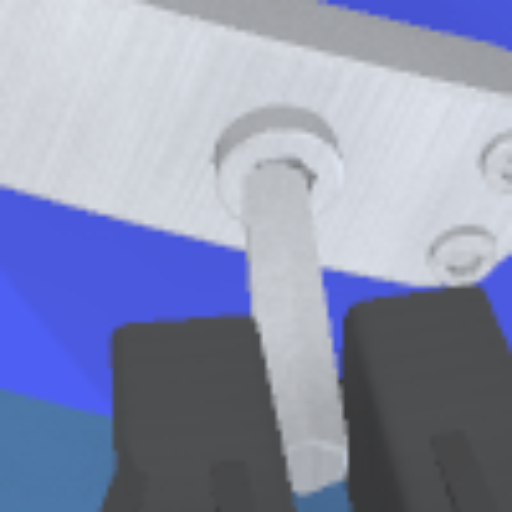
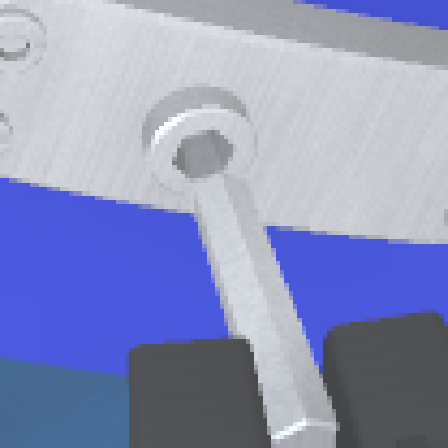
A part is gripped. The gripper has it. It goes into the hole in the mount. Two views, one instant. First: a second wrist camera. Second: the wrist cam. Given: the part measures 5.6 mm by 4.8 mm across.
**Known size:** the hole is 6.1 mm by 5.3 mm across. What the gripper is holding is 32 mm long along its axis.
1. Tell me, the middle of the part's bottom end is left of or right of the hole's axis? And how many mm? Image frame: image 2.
Right, 0.3 mm
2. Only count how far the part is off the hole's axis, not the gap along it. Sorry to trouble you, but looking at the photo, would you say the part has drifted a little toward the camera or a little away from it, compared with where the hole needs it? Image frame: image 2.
away
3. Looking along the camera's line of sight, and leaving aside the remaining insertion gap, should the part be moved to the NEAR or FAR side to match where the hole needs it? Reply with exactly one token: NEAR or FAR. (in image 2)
NEAR
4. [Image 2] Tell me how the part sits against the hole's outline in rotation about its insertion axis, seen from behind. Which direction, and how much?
Counterclockwise, 21 degrees
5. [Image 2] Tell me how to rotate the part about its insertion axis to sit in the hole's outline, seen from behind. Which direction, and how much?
Clockwise, 21 degrees
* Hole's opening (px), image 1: x=279, y=183
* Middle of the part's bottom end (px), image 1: x=272, y=185
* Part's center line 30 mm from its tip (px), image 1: x=304, y=451
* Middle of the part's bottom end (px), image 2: x=219, y=193
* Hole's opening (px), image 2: x=203, y=155
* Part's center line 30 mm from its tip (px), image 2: x=299, y=429
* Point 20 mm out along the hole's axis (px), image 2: x=249, y=293
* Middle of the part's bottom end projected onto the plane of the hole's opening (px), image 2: x=212, y=172
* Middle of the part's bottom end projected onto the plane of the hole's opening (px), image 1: x=269, y=162
